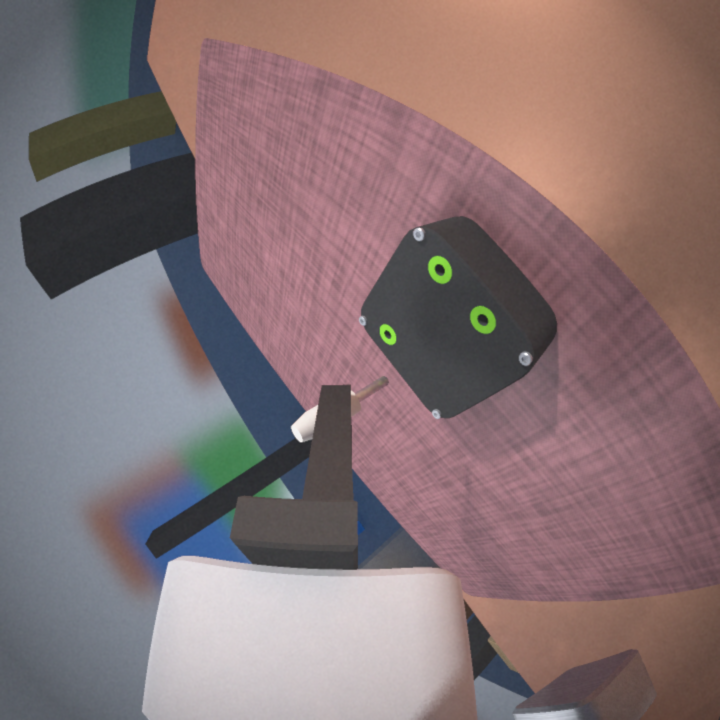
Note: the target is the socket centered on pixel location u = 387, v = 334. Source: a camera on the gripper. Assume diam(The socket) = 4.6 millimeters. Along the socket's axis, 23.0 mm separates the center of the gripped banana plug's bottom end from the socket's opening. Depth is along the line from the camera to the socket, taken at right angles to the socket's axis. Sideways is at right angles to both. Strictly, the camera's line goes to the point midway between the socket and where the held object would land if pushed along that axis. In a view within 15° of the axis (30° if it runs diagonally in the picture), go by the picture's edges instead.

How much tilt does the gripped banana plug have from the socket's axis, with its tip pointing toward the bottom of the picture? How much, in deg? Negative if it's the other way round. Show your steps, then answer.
Tip at (386, 379)
30 mm back along its center line: (326, 416)
If it were straight, that would be at (327, 420)
The difference has a component of 4.4 px toward the top of the picture
At about 2.84 px/mm, that's 4.4 / 2.84 = 1.5 mm
Its rear end leans asin(1.5 / 30) = 3° that way, so its tip points toward the bottom of the picture
=> +3
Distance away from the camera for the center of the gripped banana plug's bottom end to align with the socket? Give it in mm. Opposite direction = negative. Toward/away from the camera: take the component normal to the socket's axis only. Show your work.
Tip at (386, 379), socket at (387, 334)
Gap along the axis ≈ 23.0 mm
Pushed straight in, it lands at (422, 354)
Its miss has a component of 17.9 px nearer to the camera
Scale that way ≈ 1.41 px/mm
Offset = 17.9 / 1.41 = 12.7 mm
=> +12.7
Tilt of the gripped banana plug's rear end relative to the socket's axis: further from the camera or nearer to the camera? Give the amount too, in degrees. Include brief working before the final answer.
Tip at (386, 379)
30 mm back along its center line: (326, 416)
If it were straight, that would be at (327, 420)
The difference has a component of 0.8 px nearer to the camera
At about 1.05 px/mm, that's 0.8 / 1.05 = 0.8 mm
Its rear end leans asin(0.8 / 30) = 2° that way, so its tip points further from the camera
=> nearer, 2 deg
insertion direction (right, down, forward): [0.72, -0.45, 0.52]
